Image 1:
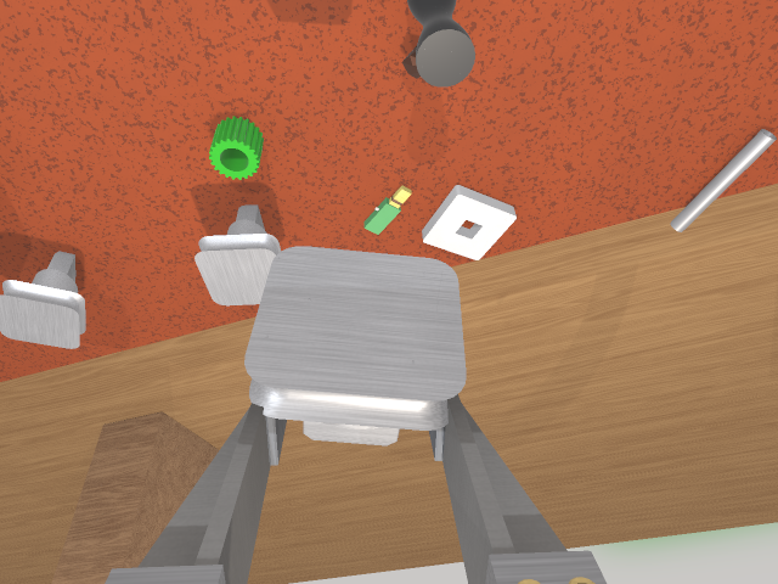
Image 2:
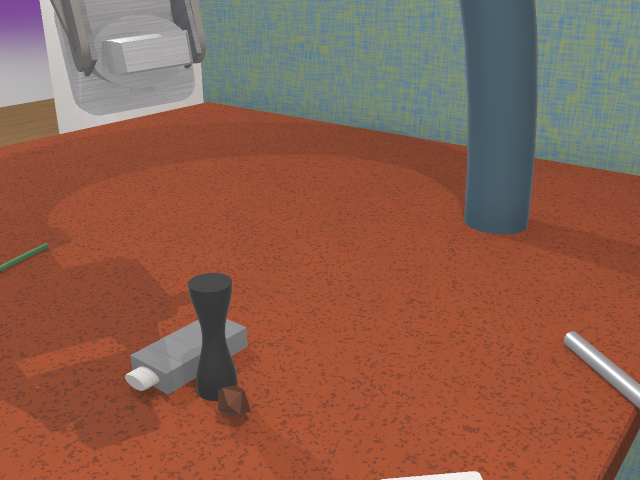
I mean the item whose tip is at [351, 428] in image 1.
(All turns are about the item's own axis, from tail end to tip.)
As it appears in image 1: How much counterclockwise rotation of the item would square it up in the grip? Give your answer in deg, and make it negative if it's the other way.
5
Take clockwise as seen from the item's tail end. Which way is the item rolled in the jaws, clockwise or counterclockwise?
Clockwise
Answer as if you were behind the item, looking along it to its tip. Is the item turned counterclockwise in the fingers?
No
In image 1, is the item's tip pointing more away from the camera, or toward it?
Away
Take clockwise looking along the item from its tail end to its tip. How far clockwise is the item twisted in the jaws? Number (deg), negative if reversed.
5
